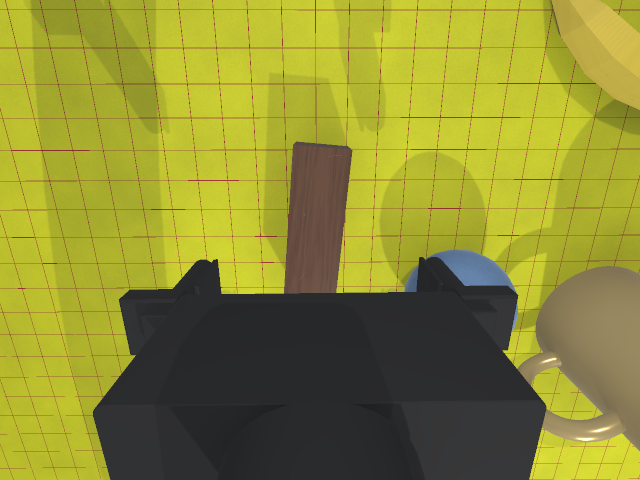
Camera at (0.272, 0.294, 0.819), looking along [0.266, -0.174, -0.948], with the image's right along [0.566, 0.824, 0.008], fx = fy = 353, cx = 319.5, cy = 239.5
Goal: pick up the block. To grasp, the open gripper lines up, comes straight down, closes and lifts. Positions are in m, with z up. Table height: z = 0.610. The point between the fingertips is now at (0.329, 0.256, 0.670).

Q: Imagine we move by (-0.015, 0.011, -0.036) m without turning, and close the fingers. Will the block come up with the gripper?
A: Yes
